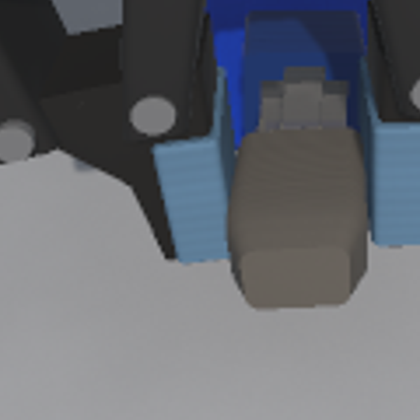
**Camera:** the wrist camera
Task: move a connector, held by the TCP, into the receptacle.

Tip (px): (305, 114)
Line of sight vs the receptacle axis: 29°
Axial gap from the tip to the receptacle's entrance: 2.6 mm
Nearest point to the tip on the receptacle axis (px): (304, 108)
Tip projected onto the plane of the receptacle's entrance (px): (305, 106)
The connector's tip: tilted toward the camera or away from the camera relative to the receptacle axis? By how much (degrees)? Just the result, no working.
Away, 3°
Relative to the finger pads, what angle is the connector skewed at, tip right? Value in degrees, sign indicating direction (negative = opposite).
3
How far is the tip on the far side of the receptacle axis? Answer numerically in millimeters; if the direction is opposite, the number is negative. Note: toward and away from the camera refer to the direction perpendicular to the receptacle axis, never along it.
1.1
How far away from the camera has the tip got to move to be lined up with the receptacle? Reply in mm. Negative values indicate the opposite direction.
-1.1
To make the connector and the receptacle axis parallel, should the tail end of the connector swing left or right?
Right
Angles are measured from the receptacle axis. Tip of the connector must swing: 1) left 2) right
1
